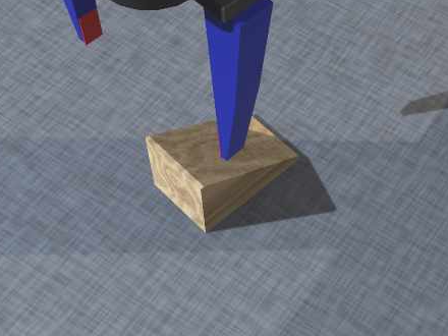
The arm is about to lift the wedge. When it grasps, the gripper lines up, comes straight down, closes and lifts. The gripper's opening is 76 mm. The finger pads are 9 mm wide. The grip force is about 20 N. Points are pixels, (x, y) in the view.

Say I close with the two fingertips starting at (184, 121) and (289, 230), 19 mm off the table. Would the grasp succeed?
Yes
